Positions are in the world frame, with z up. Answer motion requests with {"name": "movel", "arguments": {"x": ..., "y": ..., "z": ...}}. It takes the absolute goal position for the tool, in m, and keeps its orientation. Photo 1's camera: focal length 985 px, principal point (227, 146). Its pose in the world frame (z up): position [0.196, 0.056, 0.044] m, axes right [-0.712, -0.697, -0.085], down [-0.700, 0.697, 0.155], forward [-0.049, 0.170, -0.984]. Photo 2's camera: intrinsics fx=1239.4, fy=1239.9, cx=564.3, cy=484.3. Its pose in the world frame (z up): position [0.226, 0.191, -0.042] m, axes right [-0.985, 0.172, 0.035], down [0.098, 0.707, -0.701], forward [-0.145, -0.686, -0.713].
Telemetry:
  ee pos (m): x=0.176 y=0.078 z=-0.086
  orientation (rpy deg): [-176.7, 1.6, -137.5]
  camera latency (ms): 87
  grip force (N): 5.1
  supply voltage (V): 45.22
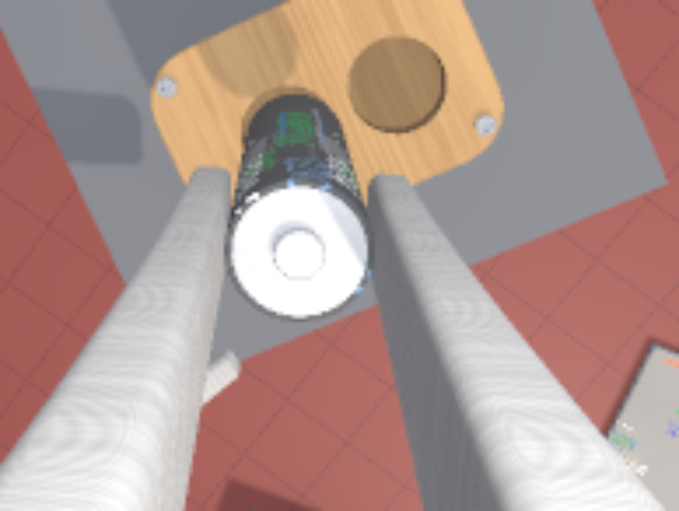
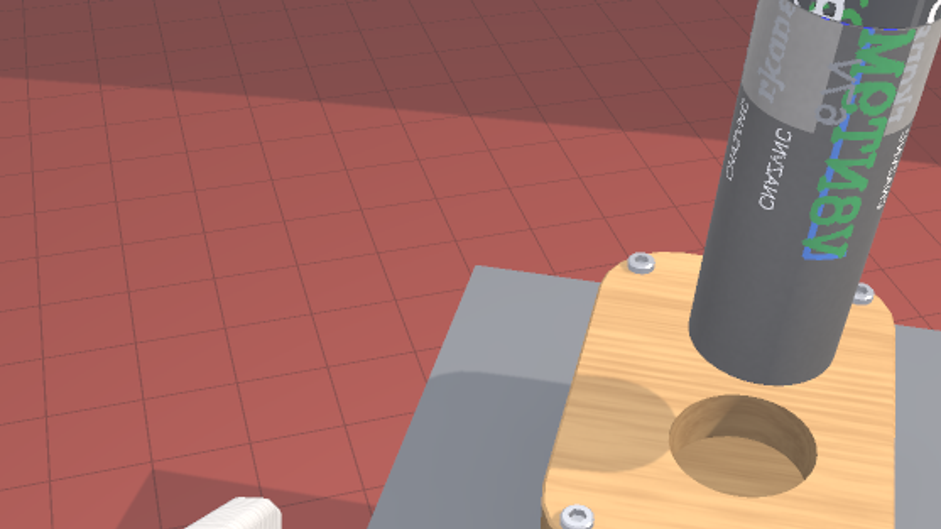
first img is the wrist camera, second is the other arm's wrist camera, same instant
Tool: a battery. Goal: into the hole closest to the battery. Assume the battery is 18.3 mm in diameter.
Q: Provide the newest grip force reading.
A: 5.1 N
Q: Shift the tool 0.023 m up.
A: {"name": "movel", "arguments": {"x": 0.176, "y": 0.078, "z": -0.063}}
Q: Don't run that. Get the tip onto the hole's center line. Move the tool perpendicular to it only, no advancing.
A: {"name": "movel", "arguments": {"x": 0.176, "y": 0.080, "z": -0.086}}
